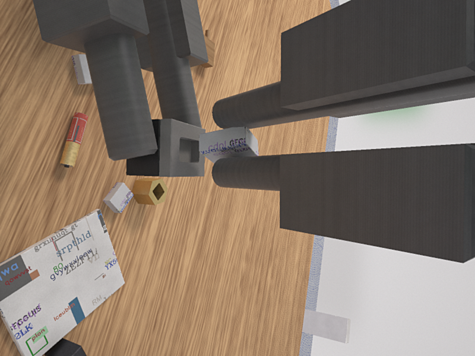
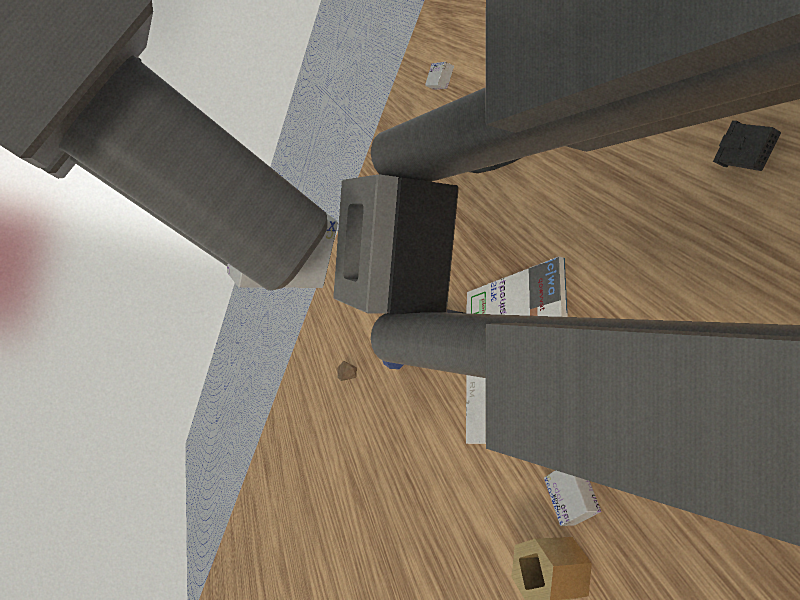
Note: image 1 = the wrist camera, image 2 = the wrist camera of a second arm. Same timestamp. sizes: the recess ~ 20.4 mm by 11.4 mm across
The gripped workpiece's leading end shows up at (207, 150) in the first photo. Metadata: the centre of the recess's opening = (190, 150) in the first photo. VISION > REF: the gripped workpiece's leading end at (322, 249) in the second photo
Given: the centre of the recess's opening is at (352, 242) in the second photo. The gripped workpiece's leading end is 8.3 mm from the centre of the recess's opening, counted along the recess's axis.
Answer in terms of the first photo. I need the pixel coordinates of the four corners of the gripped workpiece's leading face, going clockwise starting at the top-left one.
(199, 133), (215, 148), (216, 165), (199, 152)

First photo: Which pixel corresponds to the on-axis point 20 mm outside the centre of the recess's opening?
(228, 150)

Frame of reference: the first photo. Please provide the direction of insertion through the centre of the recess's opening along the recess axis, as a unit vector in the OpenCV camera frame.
[-0.94, -0.03, 0.33]

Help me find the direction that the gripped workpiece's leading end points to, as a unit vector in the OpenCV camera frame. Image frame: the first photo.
[-0.93, 0.15, 0.32]

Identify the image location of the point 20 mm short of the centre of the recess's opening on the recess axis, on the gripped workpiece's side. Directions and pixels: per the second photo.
(278, 236)

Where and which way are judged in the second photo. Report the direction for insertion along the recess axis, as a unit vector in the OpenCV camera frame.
[0.89, 0.03, 0.45]

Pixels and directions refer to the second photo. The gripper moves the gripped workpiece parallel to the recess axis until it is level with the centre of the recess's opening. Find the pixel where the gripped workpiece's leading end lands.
(352, 251)

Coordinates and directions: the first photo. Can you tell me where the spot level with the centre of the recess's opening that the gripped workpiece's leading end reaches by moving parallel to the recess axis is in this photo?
(192, 150)

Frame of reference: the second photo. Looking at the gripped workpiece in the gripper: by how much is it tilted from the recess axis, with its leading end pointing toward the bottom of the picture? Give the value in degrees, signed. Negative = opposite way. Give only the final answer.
-1

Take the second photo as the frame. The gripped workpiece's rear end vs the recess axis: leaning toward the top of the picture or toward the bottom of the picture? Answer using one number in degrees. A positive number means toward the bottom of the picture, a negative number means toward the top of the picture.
1

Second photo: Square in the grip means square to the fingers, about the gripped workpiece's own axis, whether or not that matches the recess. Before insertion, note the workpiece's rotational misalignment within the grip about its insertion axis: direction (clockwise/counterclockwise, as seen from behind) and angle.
Clockwise, 18°

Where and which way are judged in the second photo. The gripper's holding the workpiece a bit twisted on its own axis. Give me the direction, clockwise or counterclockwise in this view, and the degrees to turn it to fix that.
Counterclockwise, 18°

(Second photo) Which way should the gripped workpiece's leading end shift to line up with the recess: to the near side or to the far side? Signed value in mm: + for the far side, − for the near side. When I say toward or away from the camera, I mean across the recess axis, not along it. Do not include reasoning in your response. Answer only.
0.3

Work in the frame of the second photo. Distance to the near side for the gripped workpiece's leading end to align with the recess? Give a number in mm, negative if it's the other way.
-0.3

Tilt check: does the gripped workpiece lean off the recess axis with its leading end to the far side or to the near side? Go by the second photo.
Far side

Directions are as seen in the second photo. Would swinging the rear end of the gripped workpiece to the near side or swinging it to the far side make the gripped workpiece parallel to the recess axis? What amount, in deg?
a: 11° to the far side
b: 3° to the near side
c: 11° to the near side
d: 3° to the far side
a

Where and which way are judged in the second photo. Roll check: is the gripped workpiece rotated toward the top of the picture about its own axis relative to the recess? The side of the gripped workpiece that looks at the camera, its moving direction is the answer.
No
